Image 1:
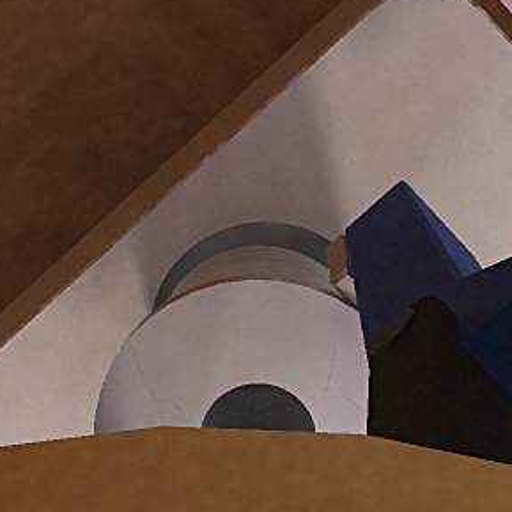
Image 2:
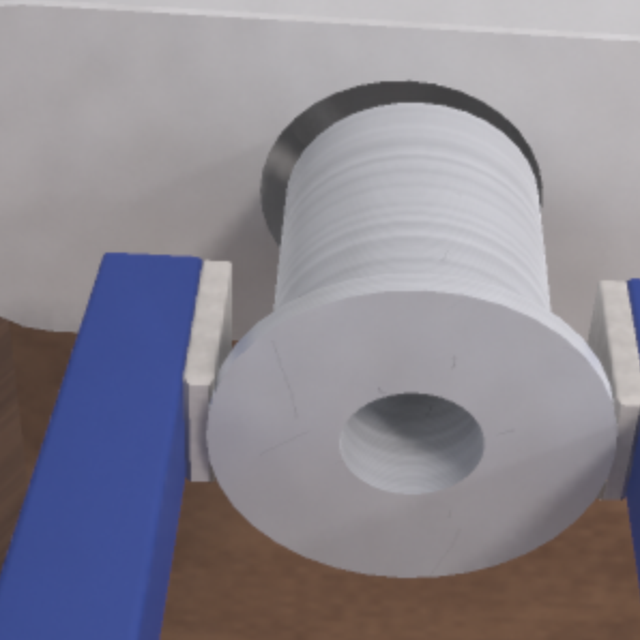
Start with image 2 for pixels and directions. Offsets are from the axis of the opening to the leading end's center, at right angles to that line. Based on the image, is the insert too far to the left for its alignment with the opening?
No
